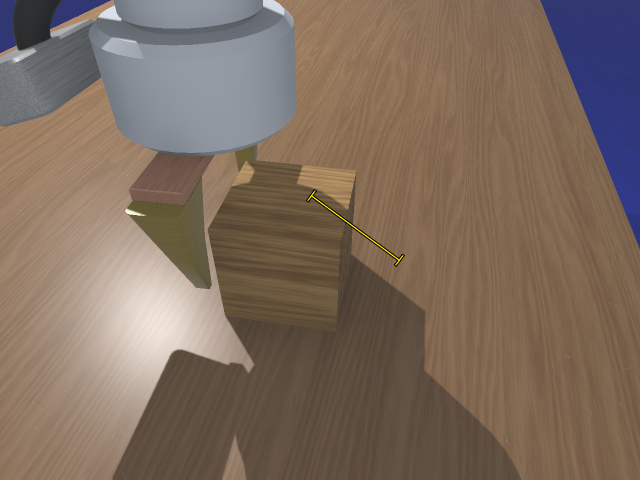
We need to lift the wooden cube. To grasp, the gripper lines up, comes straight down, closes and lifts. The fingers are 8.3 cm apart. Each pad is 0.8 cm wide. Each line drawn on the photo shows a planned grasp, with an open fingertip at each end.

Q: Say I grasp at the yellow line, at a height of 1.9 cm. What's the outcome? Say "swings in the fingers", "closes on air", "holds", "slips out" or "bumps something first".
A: slips out
